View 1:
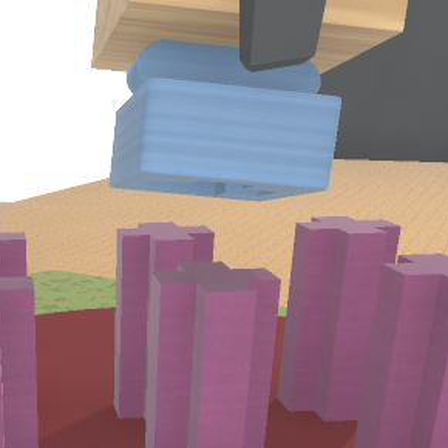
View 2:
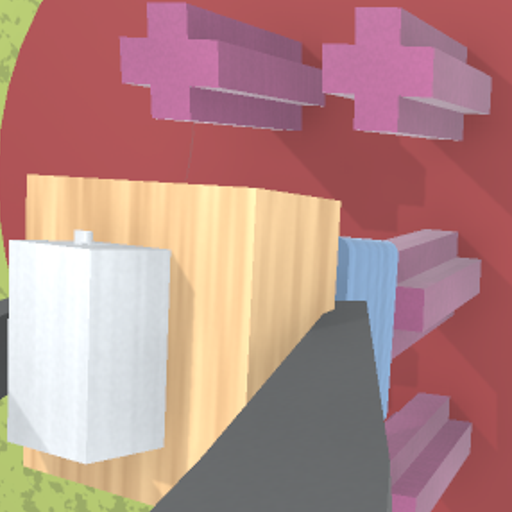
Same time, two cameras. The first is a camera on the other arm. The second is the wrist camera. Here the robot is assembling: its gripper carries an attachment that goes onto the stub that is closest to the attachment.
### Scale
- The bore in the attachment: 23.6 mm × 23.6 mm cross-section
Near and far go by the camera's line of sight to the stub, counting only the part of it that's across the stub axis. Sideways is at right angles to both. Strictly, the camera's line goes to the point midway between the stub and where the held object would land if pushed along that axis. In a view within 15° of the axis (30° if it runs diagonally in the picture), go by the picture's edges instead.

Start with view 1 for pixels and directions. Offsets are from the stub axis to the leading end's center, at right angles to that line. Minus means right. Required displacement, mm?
-2.3 mm
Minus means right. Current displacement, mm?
2.3 mm
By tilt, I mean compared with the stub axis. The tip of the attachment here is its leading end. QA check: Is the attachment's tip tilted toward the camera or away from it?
The tip is tilted 14° toward the camera.
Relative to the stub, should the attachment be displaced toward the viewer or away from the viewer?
Toward the viewer
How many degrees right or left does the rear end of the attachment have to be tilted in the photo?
3° left.
